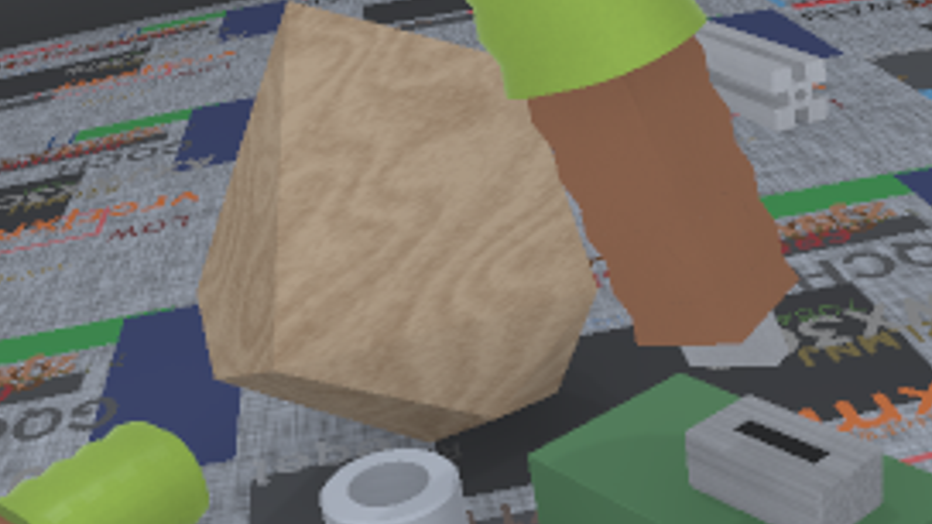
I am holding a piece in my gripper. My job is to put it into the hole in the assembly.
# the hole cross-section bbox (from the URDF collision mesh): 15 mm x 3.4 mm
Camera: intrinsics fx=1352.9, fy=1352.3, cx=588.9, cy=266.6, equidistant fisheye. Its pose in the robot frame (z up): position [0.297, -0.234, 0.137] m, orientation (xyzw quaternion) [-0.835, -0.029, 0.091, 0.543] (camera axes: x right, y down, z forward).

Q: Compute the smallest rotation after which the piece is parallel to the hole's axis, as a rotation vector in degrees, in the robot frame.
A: [-1, 17, 0]

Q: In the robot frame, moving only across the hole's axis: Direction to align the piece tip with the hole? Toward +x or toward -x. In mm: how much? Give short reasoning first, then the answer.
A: Move to the right ≈ 4.8 mm, along [1.00, 0.07, 0.00]
Move away from the viewer ≈ 1.3 mm, along [-0.07, 1.00, 0.00]
x: 4.8 × 1.0 + 1.3 × -0.07 = 4.7 mm
Answer: 4.7 mm +x

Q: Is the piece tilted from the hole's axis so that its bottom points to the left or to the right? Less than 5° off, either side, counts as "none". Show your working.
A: Bottom at (739, 360)
30 mm back along its center line: (650, 159)
If it were straight, that would be at (720, 143)
The difference has a component of 70.8 px to the left
At about 8.16 px/mm, that's 70.8 / 8.16 = 8.7 mm
Its top leans asin(8.7 / 30) = 17° that way, so its bottom points to the right
Answer: right

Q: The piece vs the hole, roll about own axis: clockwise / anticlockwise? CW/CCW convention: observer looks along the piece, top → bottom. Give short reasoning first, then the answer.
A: Across its bottom, its midline runs from (698, 360) to (781, 360)
Matched to the hole, that would run from (703, 355) to (776, 365)
So it's rolled about 10° anticlockwise
Answer: anticlockwise

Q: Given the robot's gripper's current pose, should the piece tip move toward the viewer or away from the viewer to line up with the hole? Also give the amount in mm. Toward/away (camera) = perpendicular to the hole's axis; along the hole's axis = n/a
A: 1.3 mm away

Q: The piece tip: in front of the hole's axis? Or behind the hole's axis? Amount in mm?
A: 1.3 mm in front
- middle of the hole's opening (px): (781, 441)
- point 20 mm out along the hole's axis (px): (772, 309)
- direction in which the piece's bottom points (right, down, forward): [0.40, 0.85, 0.35]
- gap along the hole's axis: 13.6 mm
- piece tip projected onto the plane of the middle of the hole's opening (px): (746, 448)
